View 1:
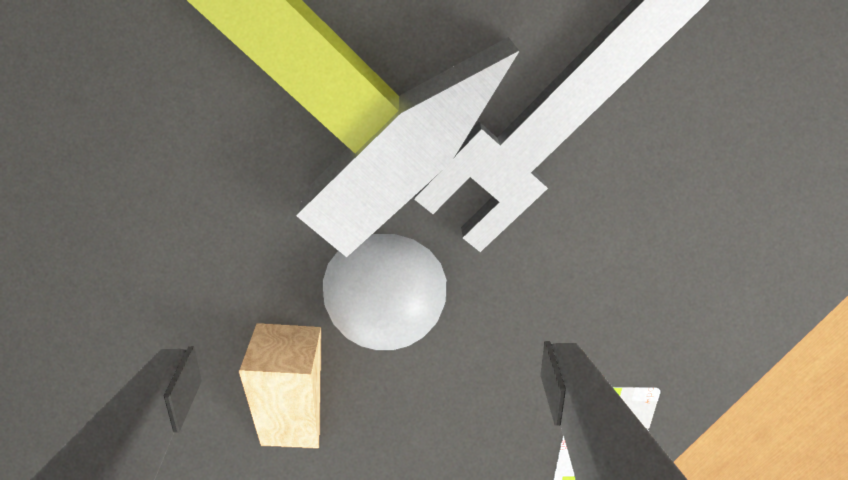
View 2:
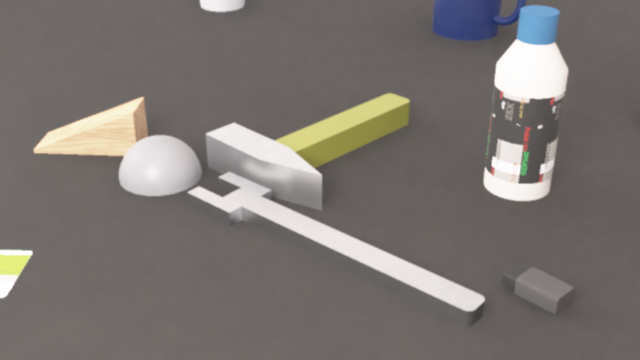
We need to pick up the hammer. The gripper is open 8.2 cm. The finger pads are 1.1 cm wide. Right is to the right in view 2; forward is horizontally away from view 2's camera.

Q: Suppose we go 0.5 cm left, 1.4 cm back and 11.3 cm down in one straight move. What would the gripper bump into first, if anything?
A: Nothing
